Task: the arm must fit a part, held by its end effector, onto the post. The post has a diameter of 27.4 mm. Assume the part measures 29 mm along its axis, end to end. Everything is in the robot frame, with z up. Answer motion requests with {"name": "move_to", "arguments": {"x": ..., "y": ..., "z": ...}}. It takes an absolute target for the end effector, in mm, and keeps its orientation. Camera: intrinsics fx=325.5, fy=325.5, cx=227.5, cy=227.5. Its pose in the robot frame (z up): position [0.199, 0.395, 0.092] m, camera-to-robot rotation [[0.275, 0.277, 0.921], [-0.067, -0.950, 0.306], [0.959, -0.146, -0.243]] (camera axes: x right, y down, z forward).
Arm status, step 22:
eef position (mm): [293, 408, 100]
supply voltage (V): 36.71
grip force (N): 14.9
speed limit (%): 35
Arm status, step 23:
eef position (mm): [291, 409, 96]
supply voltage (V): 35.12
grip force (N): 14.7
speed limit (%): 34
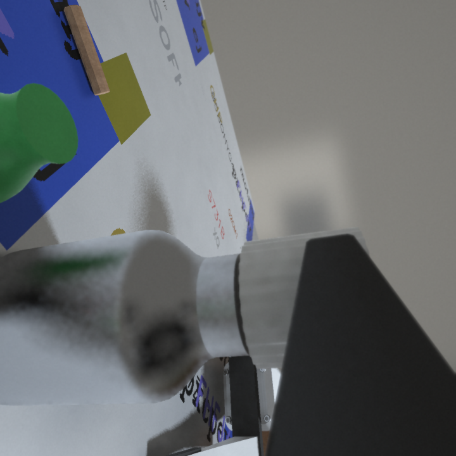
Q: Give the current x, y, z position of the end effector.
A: [291, 409, 96]
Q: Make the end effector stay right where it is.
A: {"name": "move_to", "arguments": {"x": 291, "y": 409, "z": 96}}
